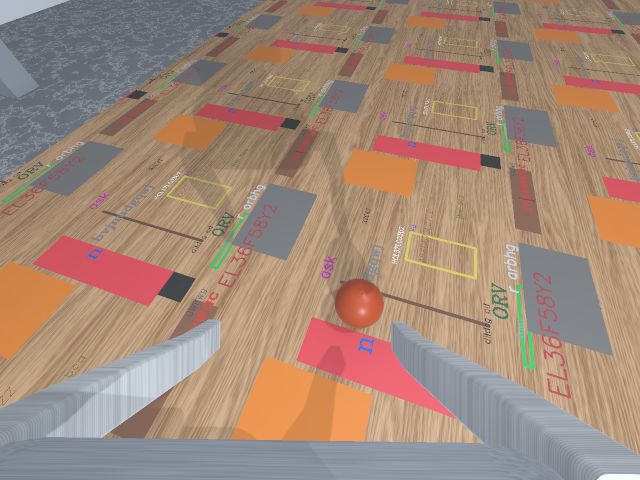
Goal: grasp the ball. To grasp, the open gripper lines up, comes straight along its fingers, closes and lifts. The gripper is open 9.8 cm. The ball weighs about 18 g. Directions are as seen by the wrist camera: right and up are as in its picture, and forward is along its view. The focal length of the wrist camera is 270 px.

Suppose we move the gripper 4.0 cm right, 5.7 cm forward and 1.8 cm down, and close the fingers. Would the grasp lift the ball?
No

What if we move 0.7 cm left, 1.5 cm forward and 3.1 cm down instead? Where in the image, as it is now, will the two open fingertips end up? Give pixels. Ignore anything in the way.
(217, 375) and (373, 376)

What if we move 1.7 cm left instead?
(190, 333) and (360, 335)

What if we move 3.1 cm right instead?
(274, 333) and (445, 335)

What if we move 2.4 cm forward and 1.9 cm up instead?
(233, 293) and (381, 294)
